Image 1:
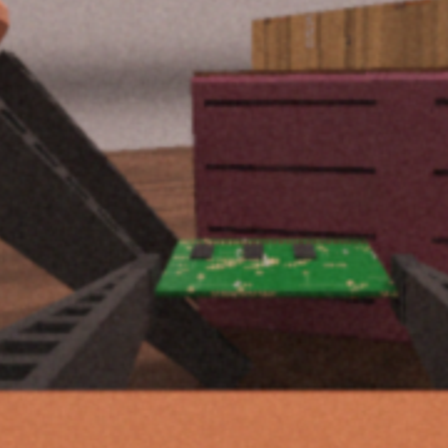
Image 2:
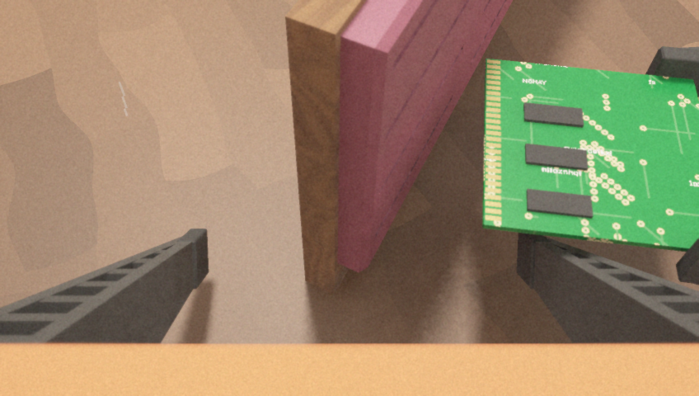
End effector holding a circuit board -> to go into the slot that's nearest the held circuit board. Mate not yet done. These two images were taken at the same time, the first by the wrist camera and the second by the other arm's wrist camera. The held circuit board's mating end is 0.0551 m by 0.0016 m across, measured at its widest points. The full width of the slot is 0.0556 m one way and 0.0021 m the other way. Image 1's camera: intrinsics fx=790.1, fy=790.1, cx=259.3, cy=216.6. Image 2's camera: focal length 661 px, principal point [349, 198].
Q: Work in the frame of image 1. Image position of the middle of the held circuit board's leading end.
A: [272, 243]
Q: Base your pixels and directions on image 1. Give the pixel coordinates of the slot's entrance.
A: [288, 233]
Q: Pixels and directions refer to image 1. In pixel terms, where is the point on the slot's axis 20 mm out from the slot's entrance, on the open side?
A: [268, 246]
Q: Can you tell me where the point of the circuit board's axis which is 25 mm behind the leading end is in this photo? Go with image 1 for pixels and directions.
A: [273, 262]
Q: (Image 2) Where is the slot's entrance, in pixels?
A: [424, 113]
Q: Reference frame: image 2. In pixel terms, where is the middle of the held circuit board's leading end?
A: [484, 135]
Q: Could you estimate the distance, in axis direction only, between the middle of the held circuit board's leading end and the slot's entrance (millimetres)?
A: 16.3
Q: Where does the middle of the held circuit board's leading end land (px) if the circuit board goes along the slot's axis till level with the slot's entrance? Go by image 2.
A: [424, 113]
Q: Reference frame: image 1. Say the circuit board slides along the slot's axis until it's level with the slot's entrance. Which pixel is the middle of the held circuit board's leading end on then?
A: [288, 232]
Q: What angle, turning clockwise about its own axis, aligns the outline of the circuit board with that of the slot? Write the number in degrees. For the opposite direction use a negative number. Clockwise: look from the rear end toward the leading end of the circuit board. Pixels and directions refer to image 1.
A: -1
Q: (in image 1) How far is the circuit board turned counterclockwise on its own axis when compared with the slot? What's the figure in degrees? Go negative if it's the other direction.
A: -1
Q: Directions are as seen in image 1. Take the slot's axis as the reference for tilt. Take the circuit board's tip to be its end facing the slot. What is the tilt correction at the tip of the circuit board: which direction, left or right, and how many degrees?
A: Right, 19°
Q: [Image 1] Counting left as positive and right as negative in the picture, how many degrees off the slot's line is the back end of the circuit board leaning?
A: -19°
